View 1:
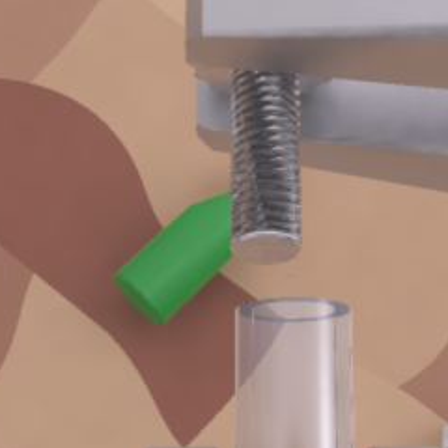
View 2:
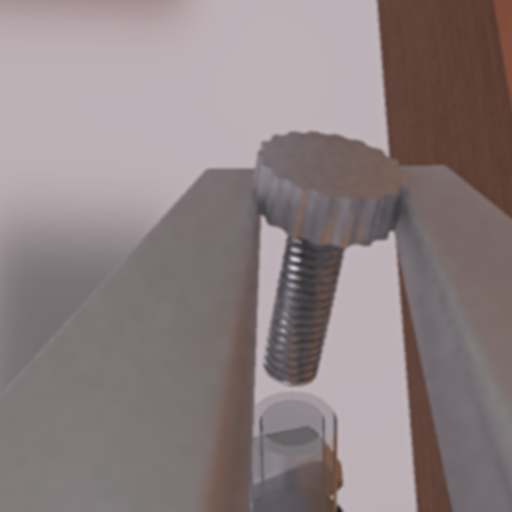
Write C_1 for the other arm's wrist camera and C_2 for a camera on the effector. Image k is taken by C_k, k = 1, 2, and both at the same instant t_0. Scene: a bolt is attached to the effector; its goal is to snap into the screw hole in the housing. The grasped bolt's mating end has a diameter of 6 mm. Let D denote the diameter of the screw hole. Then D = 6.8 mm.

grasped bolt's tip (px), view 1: (266, 250)
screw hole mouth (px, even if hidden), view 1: (293, 310)
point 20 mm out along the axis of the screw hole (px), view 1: (291, 79)
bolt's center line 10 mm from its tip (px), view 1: (265, 144)
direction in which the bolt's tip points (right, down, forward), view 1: [0.00, 0.93, -0.37]
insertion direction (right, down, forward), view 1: [0.00, 0.98, -0.20]
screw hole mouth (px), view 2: (292, 421)
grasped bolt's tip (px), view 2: (289, 368)
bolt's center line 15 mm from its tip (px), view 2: (315, 244)
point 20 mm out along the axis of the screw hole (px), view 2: (289, 253)
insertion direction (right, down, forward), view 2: [0.02, 0.94, 0.33]
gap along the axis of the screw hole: 4.9 mm
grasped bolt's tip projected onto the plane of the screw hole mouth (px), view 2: (290, 407)
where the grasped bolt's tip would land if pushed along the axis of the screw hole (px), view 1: (266, 309)
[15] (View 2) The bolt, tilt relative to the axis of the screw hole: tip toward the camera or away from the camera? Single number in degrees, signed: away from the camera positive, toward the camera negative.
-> 0.2
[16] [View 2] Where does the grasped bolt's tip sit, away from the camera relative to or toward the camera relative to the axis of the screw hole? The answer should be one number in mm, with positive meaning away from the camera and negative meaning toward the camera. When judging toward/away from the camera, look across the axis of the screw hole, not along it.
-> 2.2
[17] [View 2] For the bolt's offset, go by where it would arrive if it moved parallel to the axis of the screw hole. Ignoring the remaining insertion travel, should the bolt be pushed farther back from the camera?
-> No.
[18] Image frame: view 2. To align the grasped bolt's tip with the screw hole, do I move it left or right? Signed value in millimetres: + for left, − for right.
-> -0.2
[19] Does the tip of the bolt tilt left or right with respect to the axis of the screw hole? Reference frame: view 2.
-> left
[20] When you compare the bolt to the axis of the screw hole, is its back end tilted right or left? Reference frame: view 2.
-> right
